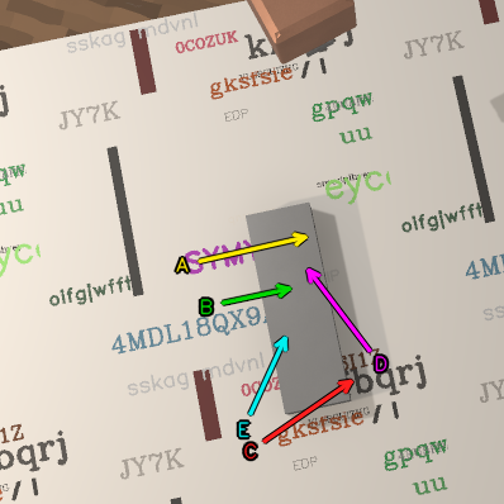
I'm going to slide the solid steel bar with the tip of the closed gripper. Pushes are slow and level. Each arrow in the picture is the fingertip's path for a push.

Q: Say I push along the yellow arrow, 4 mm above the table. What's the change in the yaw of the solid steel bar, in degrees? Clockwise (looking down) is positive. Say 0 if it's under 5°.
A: 32
